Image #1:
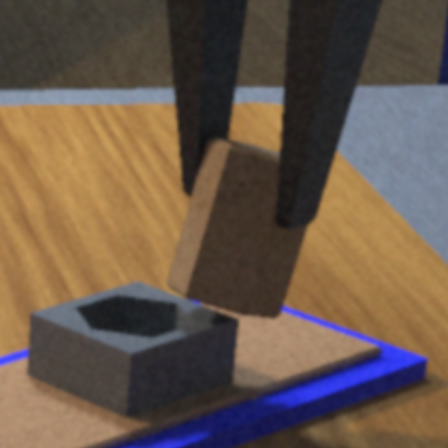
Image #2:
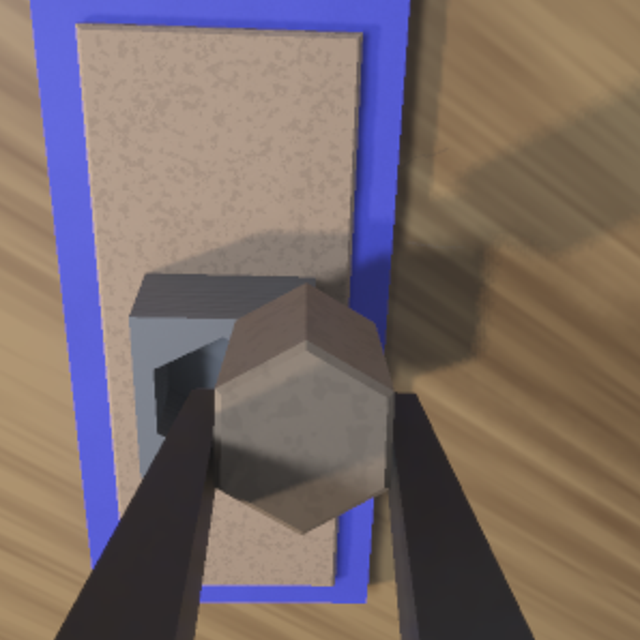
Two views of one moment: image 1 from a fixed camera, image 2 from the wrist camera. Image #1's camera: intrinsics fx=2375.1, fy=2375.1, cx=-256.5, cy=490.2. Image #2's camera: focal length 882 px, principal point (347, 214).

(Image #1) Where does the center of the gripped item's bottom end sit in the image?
(221, 303)
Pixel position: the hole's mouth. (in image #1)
(134, 315)
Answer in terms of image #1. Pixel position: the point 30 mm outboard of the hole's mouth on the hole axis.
(142, 215)
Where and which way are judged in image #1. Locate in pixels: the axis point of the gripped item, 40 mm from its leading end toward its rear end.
(263, 165)
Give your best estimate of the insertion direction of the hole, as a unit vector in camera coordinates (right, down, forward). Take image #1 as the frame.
[-0.01, 0.91, 0.42]
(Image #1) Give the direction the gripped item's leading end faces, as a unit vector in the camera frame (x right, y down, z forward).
[-0.24, 0.94, 0.25]
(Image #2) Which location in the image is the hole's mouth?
(224, 403)
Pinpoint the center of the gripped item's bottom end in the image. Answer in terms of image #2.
(304, 358)
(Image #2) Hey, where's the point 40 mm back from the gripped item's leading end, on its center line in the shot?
(303, 432)
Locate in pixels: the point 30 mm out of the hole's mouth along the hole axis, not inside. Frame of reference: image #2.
(208, 500)
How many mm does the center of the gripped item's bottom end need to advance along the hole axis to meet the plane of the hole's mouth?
5 mm
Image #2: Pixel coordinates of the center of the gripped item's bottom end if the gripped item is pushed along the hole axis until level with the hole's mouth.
(304, 344)
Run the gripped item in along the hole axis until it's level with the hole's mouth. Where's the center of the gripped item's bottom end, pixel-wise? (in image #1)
(219, 321)
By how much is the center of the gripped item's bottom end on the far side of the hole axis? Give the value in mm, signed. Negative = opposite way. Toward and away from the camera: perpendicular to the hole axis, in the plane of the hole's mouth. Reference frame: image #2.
-17
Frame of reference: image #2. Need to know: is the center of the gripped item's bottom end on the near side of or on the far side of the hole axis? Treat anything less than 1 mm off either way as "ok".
Near side
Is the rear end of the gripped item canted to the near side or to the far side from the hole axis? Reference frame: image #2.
Near side
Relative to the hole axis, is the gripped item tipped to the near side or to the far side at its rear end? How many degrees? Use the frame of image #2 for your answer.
Near side, 16.9°
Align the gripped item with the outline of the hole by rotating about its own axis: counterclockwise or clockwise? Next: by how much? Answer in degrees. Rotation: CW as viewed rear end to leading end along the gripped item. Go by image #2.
0.0°
